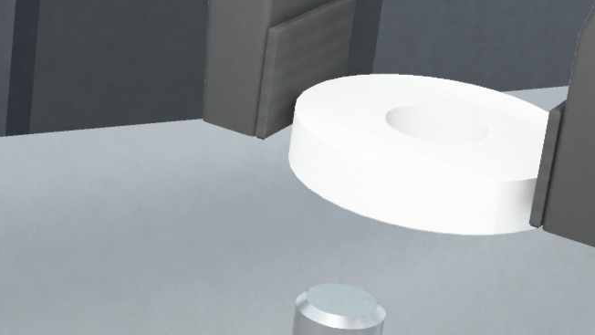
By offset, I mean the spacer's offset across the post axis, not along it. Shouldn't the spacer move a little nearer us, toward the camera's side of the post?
No
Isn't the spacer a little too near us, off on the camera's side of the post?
Yes
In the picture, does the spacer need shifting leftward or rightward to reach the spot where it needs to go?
It needs shifting leftward.
